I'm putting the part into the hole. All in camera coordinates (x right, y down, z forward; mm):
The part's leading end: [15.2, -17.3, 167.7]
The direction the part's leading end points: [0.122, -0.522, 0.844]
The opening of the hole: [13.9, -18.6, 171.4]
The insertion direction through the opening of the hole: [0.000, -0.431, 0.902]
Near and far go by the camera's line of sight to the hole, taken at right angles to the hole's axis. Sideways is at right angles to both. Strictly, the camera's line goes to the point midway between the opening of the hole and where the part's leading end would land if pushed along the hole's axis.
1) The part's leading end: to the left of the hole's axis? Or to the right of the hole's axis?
Right
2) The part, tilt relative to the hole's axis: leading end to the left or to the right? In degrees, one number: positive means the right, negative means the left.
8
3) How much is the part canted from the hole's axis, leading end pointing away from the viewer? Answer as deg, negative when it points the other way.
-4
